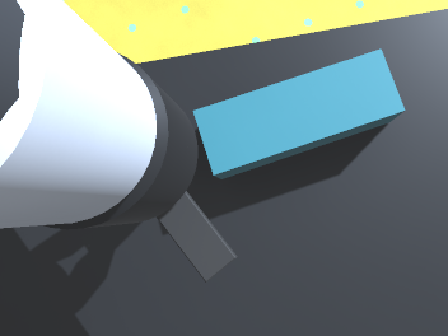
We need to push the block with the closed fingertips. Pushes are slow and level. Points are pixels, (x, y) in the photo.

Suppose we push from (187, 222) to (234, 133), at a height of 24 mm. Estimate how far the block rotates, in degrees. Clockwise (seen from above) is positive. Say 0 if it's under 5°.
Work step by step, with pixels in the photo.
In the photo, it goes mostly up.
The center of mass is at (297, 117).
The push's line passes left of the center of mass.
Pushing up, left of the center of mass, turns it clockwise.
Answer: 15
